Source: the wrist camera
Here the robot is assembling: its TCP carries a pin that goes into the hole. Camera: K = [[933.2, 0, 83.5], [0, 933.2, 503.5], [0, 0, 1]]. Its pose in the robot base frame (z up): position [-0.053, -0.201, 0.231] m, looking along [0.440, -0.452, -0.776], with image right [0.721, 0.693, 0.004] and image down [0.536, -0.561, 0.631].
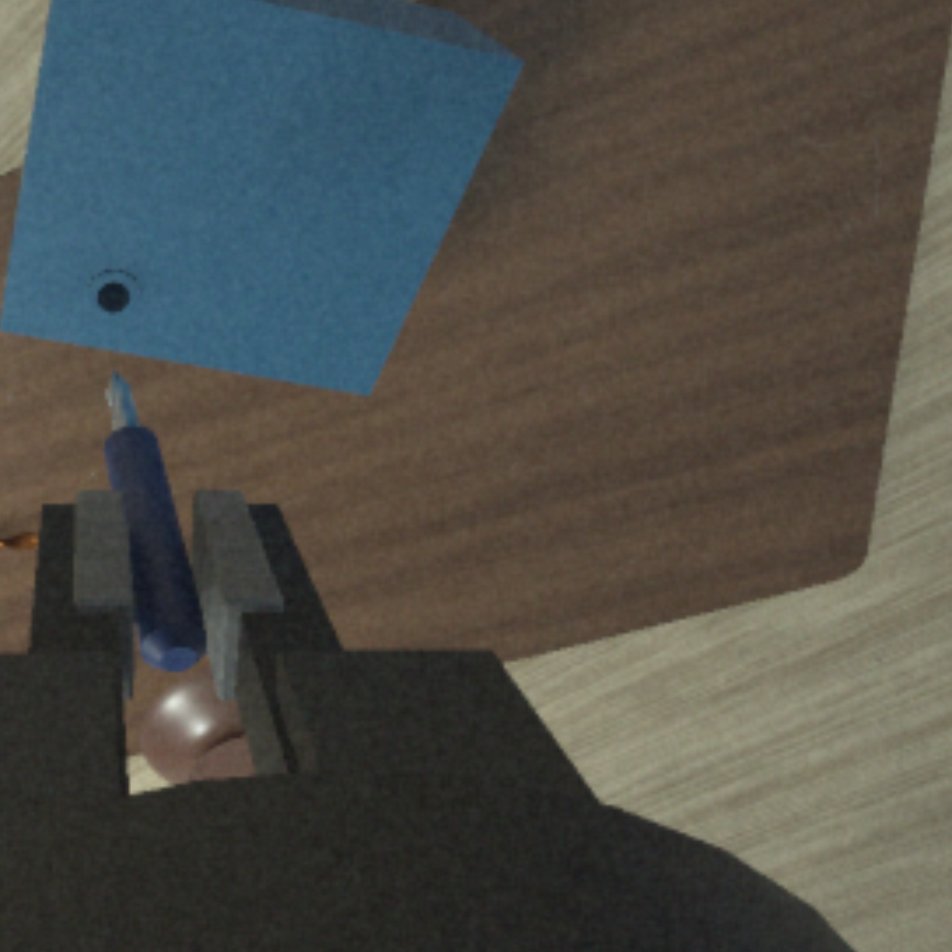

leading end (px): (114, 372)
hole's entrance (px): (113, 297)
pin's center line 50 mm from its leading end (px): (159, 573)
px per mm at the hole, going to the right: 5.1
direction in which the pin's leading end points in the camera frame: [-0.09, -0.64, 0.76]
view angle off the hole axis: 27 deg
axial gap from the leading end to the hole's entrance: 29.7 mm
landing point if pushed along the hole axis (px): (110, 293)

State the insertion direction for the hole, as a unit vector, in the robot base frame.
[0.00, 0.00, -1.00]

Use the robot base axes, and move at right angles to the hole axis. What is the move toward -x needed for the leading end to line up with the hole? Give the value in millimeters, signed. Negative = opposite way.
-1.1

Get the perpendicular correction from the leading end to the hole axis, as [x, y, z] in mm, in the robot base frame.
[1.1, -0.1, 0.0]

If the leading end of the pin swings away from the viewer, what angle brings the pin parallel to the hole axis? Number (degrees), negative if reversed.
1

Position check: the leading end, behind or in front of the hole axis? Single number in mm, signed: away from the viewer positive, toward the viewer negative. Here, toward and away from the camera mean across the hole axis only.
-0.9

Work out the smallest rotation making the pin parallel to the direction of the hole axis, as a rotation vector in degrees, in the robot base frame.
[3, -4, 0]
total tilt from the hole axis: 5 deg
